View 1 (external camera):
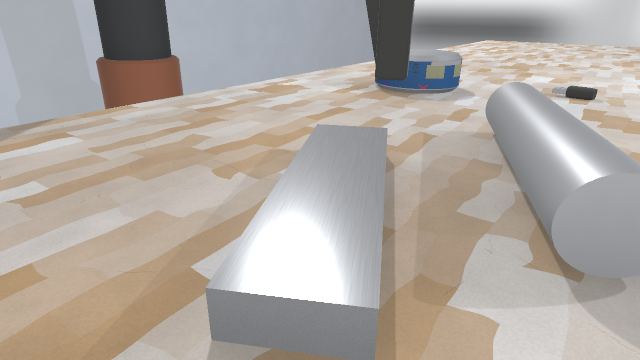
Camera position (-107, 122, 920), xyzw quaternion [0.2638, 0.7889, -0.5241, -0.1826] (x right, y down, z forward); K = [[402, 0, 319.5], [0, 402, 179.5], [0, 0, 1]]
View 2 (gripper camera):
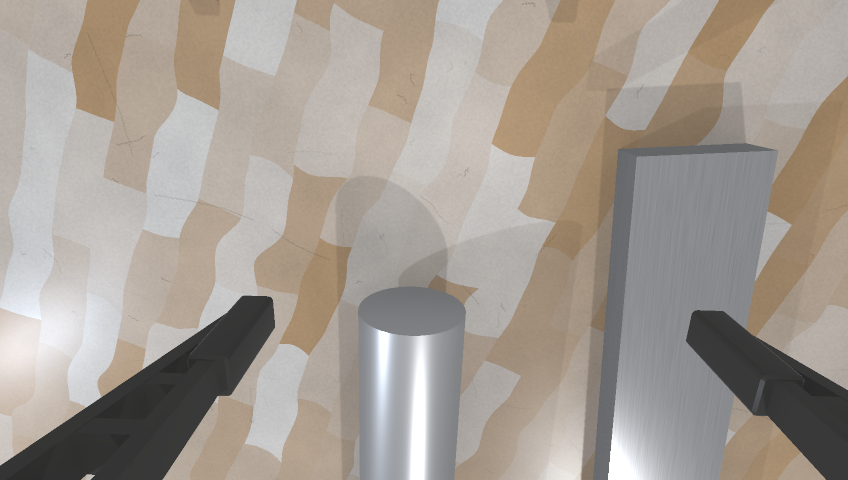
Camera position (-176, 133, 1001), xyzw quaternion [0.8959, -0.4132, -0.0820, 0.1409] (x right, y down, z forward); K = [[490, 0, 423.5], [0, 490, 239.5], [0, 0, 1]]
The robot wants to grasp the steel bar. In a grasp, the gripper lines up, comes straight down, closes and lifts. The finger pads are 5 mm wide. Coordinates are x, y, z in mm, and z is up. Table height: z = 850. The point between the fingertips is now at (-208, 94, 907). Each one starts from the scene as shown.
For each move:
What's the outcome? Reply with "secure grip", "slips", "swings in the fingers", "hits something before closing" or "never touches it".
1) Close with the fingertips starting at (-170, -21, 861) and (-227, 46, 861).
secure grip
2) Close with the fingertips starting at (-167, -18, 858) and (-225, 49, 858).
secure grip
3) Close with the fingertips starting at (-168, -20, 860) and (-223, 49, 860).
secure grip
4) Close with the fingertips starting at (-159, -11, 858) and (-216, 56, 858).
secure grip
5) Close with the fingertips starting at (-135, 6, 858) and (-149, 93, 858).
slips
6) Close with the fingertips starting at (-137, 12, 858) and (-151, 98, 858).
slips
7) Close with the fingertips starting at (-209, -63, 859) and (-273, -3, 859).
swings in the fingers
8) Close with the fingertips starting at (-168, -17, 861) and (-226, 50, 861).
secure grip
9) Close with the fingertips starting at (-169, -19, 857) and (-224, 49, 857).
secure grip
